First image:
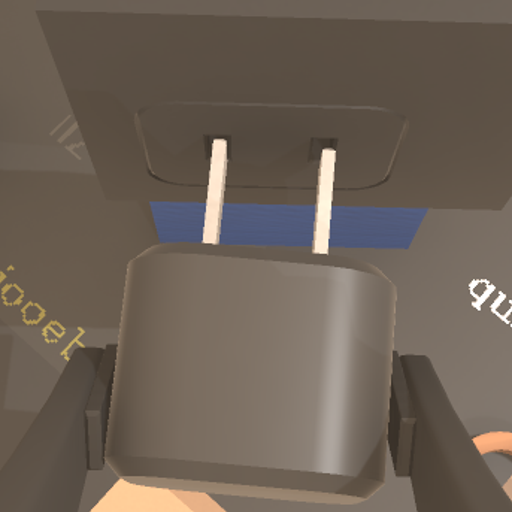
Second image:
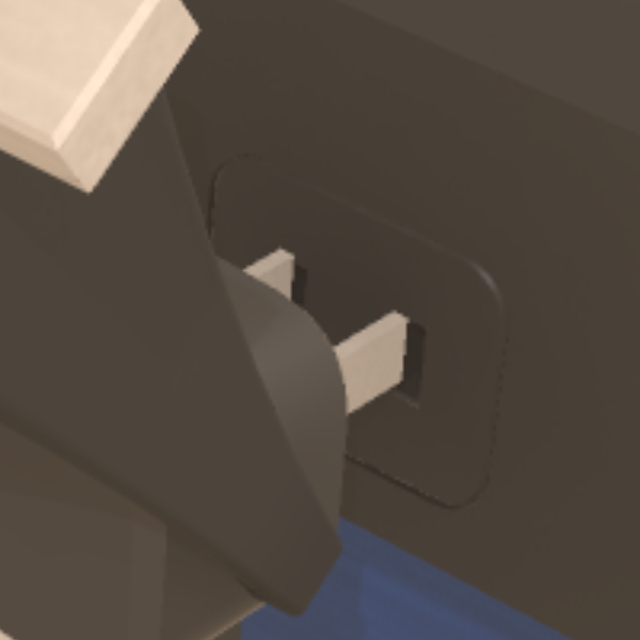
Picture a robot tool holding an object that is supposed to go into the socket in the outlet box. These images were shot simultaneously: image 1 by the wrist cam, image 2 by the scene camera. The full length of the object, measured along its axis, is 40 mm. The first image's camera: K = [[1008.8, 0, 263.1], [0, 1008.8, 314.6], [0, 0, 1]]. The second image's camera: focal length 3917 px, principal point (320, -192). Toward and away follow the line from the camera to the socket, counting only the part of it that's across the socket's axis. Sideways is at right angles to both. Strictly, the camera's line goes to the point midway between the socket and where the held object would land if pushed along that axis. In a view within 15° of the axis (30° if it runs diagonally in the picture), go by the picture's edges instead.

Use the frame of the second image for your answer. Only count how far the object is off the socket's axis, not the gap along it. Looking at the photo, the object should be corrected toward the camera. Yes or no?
No

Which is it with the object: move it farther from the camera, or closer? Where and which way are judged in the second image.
Move it farther from the camera, 2.5 mm.

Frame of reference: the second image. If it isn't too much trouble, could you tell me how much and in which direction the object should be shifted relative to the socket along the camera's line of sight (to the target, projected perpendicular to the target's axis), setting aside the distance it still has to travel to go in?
2.5 mm away from the camera

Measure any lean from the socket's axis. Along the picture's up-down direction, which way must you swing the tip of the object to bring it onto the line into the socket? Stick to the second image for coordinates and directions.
Upward

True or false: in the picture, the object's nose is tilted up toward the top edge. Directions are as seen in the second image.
False

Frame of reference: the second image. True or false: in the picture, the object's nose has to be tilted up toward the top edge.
True

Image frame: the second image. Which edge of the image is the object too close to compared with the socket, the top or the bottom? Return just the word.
top

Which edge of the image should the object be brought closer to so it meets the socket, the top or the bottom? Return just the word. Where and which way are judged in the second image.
bottom

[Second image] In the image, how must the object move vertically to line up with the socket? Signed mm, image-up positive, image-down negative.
-1.5 mm

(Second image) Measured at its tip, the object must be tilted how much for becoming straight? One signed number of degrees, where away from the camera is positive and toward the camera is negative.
+4°
